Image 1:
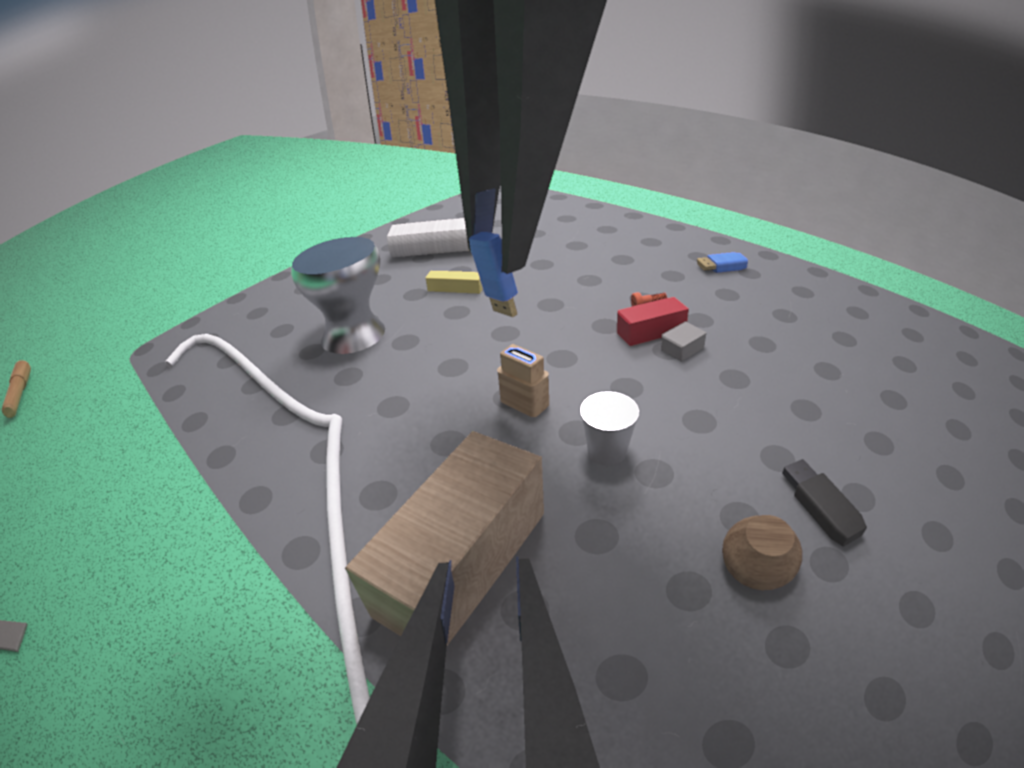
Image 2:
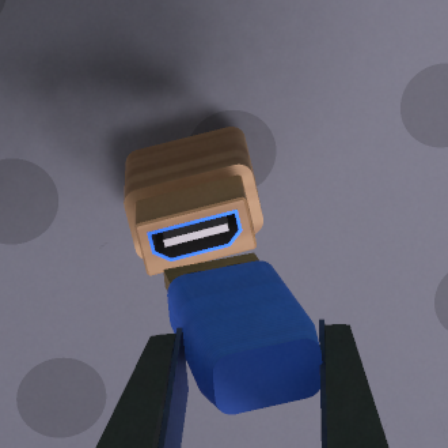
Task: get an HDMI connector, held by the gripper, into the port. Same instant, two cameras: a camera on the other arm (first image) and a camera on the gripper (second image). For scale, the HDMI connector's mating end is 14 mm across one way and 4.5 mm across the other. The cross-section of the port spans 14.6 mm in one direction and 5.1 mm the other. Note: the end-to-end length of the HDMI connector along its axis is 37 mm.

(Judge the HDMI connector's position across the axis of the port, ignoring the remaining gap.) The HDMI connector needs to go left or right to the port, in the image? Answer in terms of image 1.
Right
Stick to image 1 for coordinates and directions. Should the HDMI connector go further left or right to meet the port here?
right
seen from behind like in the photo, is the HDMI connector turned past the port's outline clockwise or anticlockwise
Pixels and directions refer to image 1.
clockwise
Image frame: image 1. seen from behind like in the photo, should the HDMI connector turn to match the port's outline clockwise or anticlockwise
anticlockwise
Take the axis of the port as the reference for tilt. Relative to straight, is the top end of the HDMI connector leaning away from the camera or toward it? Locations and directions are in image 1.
It leans 3 degrees away from the camera.
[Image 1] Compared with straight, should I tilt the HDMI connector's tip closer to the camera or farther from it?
Farther from the camera.
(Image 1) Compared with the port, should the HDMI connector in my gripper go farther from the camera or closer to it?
It should go farther from the camera.
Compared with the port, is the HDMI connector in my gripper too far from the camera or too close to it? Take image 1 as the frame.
It's too close to the camera.
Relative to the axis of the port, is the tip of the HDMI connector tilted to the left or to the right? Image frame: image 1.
Right
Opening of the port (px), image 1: x=521, y=354
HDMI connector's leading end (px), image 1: x=506, y=312
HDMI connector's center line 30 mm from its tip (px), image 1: x=488, y=250
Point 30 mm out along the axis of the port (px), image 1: x=517, y=298
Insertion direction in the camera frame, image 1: [0.06, 0.78, 0.62]
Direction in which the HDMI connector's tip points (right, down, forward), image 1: [0.25, 0.79, 0.56]
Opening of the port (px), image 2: x=196, y=237
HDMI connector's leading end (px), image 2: x=210, y=274
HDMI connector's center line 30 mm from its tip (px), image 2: x=256, y=354
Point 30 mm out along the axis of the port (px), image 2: x=203, y=326
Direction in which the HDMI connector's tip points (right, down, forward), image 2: [-0.29, -0.08, 0.95]
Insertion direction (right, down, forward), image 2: [-0.14, -0.20, 0.97]
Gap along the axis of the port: 24.7 mm
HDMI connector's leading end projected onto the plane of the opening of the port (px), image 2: x=203, y=206
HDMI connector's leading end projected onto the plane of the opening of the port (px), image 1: x=510, y=358
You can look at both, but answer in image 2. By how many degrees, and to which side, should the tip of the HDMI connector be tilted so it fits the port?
9° to the right
